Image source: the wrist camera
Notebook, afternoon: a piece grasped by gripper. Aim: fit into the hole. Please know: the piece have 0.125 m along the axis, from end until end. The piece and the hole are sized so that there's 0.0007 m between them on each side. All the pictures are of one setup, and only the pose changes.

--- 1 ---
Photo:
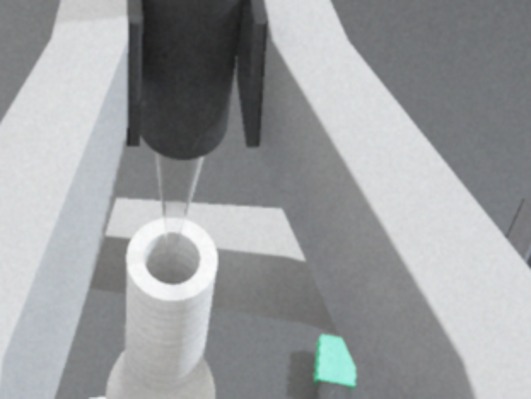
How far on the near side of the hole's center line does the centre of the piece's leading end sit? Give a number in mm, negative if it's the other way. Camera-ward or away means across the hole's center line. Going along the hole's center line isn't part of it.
-2
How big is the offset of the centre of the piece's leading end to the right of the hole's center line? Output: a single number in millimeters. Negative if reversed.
0
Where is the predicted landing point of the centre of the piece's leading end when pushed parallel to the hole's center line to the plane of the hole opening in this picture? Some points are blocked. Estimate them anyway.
x=171, y=250

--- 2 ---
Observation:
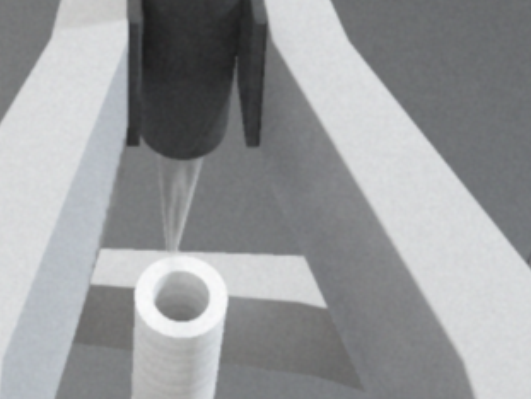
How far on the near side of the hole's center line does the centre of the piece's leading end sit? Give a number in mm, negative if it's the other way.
-9
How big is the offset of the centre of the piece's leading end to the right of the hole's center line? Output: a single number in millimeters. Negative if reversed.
-2
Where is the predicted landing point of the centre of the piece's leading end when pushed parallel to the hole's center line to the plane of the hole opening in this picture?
x=171, y=251

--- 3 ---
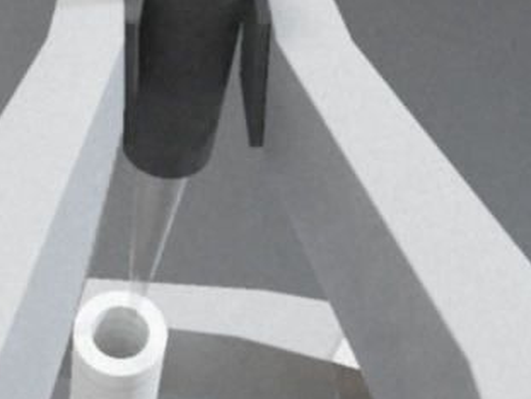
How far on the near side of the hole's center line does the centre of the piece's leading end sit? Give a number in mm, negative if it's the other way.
-2
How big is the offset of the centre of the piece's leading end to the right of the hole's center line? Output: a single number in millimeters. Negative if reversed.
2
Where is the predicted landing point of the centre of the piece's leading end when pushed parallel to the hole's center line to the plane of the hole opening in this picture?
x=132, y=321

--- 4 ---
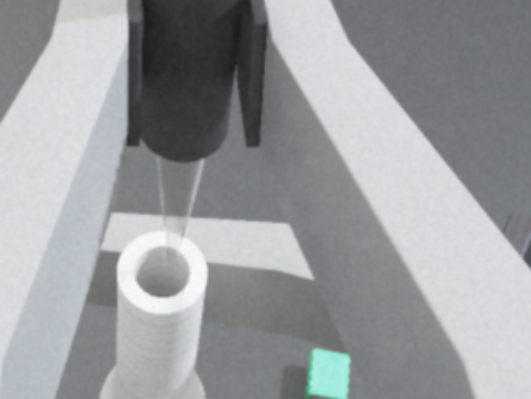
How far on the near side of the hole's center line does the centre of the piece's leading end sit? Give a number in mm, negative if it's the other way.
-2
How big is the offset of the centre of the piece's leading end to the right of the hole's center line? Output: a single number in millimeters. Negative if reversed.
2
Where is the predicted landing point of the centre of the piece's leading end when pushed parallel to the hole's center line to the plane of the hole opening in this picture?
x=172, y=265

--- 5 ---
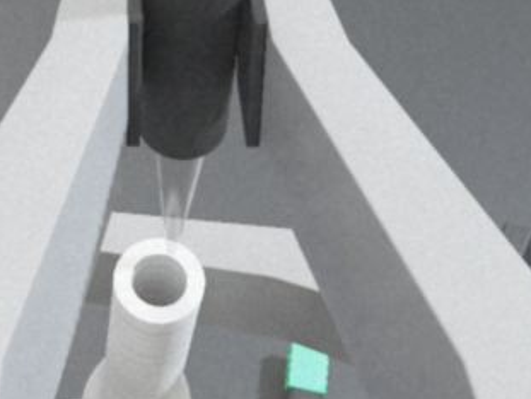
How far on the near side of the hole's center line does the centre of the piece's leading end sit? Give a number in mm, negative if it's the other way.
-6
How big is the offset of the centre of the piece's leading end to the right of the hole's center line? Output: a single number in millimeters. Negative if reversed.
1
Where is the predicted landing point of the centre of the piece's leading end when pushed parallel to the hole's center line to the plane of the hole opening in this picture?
x=170, y=254

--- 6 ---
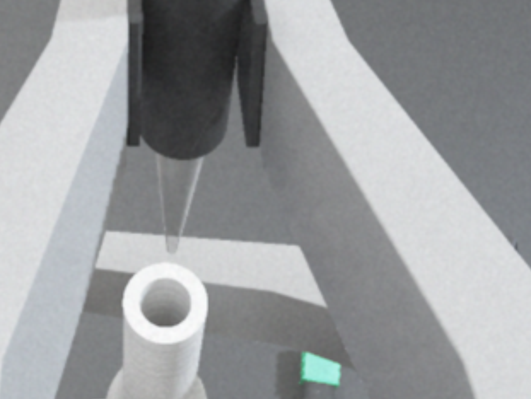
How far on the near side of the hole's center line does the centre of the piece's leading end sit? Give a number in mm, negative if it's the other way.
-1
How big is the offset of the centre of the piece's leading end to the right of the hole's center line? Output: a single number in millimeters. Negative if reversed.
0
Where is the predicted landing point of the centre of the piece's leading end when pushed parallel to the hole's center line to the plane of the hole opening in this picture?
x=167, y=296

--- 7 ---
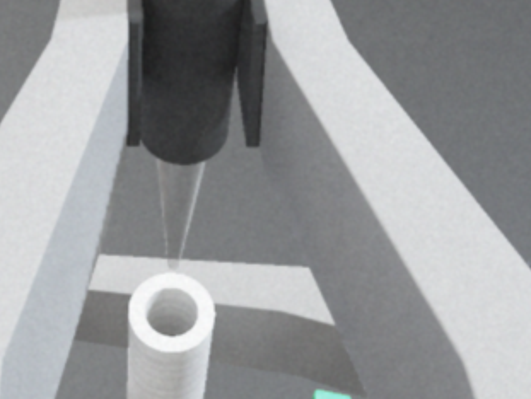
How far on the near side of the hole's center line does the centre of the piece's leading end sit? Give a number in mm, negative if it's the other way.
0
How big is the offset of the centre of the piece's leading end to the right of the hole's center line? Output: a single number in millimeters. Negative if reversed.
0
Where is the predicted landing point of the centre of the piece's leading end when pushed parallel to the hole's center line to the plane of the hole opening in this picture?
x=169, y=313

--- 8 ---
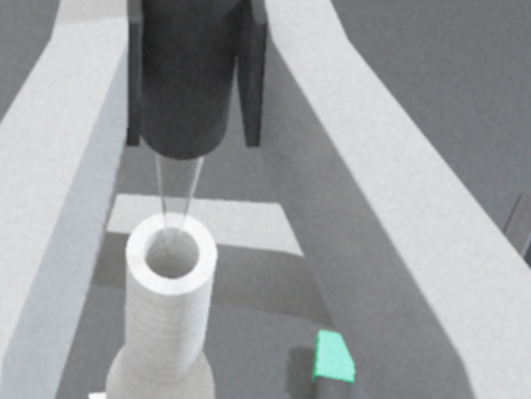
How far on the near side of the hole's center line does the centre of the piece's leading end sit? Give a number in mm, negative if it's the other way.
0
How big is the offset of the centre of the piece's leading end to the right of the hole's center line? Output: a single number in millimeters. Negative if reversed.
0
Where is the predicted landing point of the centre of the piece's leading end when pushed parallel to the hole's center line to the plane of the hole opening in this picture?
x=171, y=252
